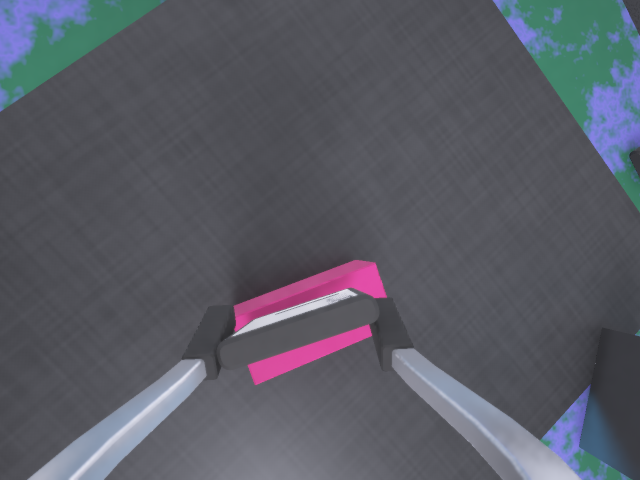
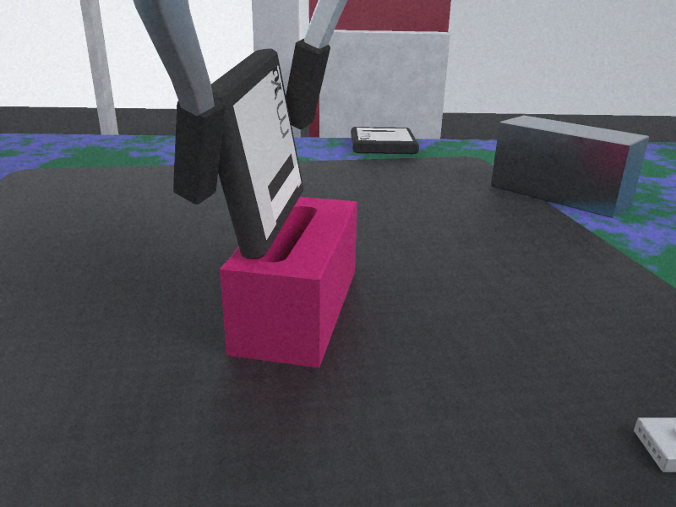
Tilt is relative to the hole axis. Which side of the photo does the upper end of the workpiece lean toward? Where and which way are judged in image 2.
The left.

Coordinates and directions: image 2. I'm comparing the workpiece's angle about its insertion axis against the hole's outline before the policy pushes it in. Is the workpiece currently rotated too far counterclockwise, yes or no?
No.

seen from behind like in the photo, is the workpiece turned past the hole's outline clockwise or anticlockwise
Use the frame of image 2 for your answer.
clockwise

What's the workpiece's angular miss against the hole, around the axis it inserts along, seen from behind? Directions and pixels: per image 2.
2 degrees clockwise

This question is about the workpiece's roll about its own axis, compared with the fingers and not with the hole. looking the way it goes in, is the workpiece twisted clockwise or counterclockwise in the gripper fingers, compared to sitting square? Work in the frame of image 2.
counterclockwise

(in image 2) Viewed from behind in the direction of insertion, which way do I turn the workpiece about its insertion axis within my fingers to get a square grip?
Clockwise

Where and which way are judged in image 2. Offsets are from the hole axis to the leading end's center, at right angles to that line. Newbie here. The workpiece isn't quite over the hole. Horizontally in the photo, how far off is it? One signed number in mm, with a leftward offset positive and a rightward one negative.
+5 mm

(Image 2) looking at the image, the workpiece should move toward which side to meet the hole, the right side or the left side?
the right side

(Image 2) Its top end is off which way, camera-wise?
Toward the camera.

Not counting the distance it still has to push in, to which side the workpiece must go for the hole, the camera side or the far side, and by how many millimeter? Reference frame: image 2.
To the far side, 1 mm.
